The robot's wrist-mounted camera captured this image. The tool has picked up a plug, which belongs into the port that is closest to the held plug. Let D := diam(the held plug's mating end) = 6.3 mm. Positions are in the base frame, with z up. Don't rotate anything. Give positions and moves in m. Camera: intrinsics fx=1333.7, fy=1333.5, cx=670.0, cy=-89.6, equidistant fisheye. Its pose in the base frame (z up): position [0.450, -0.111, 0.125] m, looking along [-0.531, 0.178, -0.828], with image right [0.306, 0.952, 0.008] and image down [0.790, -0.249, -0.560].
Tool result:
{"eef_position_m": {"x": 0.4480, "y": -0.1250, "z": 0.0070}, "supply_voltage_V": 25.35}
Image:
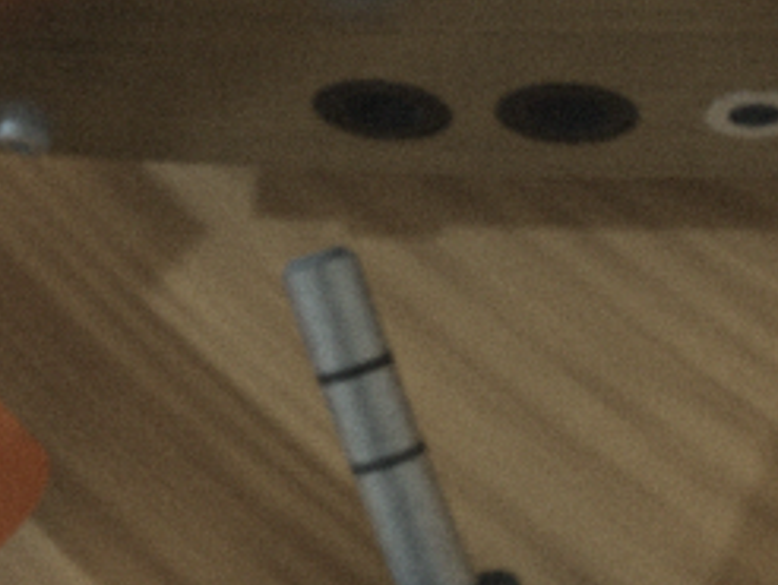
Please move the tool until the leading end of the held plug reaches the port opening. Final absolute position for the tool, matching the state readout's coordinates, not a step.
{"x": 0.4374, "y": -0.1172, "z": 0.0070}
